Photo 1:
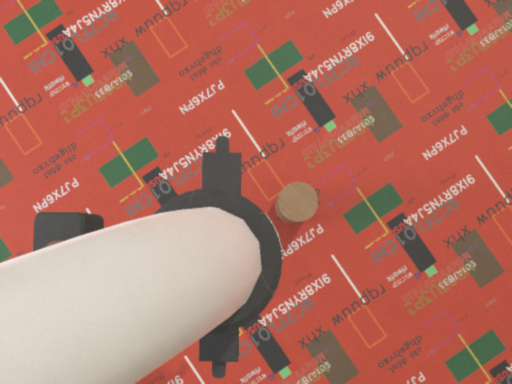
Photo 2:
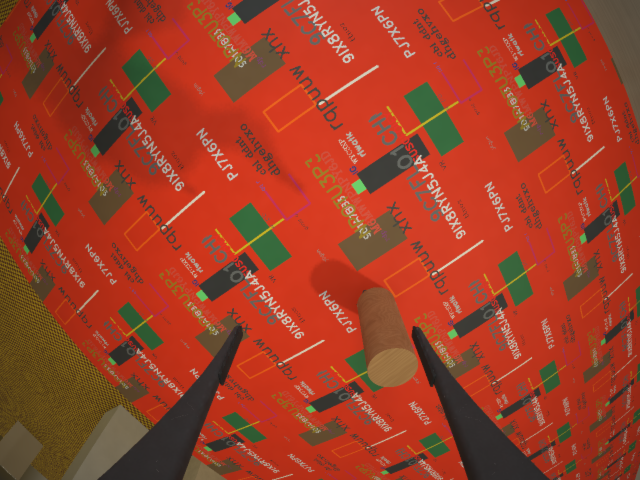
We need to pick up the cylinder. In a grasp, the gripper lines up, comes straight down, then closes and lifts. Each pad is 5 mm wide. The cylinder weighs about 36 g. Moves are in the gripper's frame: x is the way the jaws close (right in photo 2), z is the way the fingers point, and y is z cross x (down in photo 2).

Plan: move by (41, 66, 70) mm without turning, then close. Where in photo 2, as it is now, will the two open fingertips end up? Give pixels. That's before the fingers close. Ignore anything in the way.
(335, 355) and (433, 352)

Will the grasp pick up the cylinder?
No.

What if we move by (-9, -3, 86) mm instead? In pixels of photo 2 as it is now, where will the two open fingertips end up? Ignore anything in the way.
(260, 254) and (369, 254)

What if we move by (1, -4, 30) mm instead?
(258, 291) and (402, 292)
